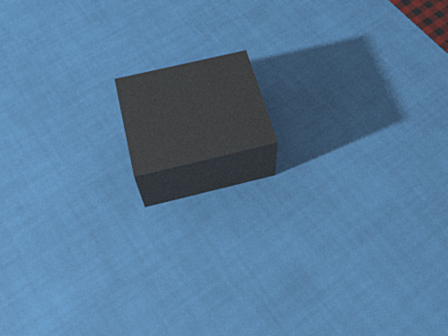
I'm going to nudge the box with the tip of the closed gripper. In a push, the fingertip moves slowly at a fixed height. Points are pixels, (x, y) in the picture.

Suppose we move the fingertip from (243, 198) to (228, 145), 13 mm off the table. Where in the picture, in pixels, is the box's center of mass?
(196, 127)

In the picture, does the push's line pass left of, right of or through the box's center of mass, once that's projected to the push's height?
Right of it

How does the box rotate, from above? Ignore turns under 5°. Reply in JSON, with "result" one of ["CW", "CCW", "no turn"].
{"result": "CCW"}
